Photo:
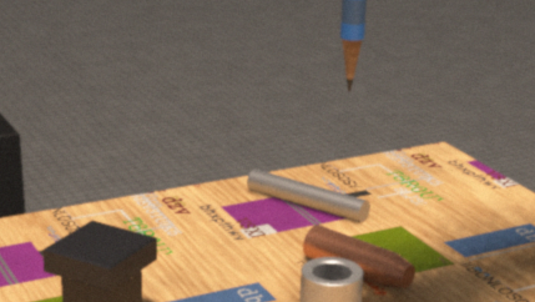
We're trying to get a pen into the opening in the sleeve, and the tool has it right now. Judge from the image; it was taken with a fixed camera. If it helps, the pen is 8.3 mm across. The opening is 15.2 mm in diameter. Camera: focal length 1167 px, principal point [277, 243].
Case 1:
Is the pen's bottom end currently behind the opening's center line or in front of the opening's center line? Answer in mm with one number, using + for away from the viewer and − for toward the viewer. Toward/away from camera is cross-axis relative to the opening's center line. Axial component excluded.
0

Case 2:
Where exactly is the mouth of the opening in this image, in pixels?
[332, 270]

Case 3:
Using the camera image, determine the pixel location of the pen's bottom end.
[349, 91]

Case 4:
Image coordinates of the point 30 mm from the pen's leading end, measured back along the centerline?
[353, 7]

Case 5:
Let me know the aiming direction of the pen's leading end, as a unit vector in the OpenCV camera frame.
[-0.03, 0.90, 0.44]

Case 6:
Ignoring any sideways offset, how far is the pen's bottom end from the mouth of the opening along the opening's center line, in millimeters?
71 mm

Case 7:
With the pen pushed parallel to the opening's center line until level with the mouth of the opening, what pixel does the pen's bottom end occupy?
[338, 271]
